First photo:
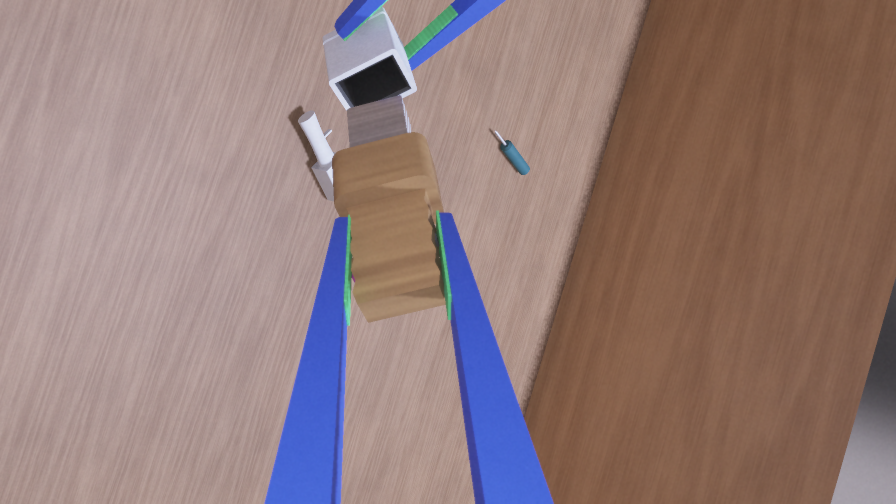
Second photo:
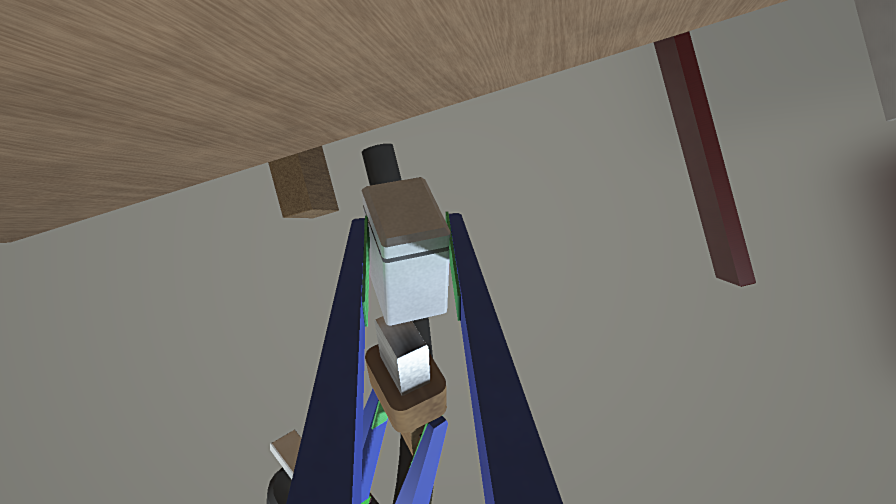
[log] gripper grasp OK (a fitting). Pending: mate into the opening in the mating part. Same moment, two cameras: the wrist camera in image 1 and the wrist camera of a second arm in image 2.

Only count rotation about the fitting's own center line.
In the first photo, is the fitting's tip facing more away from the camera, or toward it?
Away
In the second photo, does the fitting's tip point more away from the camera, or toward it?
Toward
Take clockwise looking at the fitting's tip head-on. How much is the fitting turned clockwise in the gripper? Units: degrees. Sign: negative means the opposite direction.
13
